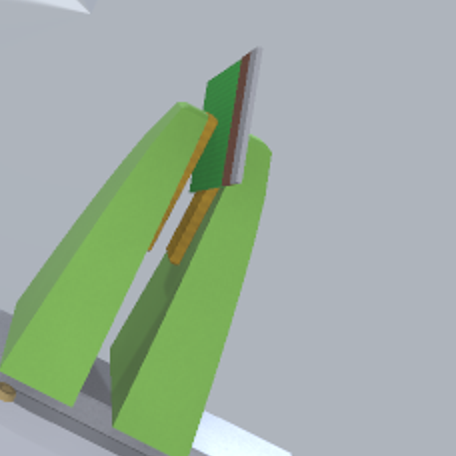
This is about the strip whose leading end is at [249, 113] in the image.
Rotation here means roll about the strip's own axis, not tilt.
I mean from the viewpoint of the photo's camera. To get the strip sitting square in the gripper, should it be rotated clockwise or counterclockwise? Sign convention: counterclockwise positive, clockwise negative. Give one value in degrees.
-15.0
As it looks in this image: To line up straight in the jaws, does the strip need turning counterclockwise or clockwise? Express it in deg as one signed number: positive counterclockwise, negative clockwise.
-15.0
